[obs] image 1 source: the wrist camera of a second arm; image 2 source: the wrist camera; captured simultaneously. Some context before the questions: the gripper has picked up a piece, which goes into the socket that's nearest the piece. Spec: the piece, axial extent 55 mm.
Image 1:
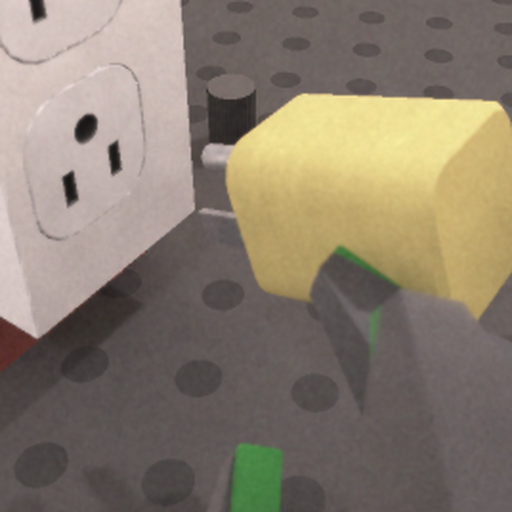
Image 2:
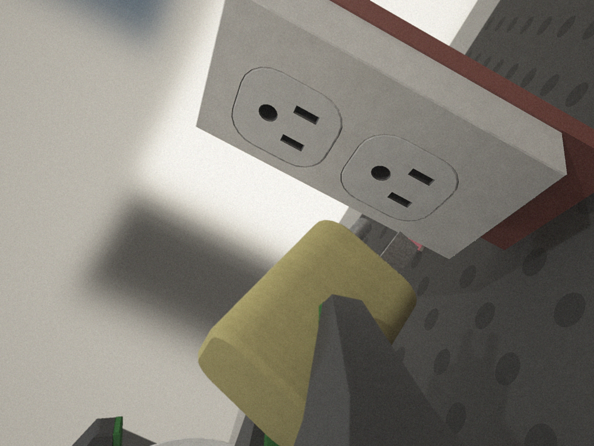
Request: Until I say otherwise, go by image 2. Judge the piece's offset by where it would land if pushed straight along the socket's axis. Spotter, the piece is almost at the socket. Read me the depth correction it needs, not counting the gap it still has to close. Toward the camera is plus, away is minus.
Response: -5 mm
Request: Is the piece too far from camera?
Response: No
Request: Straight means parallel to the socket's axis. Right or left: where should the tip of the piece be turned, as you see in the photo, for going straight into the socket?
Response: left
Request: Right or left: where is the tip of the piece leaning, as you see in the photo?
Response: right
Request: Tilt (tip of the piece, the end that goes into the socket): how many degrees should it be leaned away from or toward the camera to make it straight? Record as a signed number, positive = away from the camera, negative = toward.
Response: -6°
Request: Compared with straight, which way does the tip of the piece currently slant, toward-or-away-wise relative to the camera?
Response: Away from the camera
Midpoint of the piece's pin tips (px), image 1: (217, 183)
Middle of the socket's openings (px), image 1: (90, 153)
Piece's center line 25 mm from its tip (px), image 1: (324, 197)
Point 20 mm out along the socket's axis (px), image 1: (166, 188)
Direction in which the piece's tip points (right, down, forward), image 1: [-0.79, -0.09, 0.61]
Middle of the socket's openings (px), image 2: (396, 181)
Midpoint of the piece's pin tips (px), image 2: (381, 238)
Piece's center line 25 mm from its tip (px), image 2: (333, 298)
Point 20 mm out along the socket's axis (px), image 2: (385, 226)
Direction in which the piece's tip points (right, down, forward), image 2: [0.58, -0.56, 0.60]
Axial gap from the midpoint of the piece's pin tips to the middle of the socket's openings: 29 mm
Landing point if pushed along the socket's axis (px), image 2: (398, 169)
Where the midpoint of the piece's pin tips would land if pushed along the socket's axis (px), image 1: (105, 133)
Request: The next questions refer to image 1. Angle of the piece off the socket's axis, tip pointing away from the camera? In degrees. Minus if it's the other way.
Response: 14
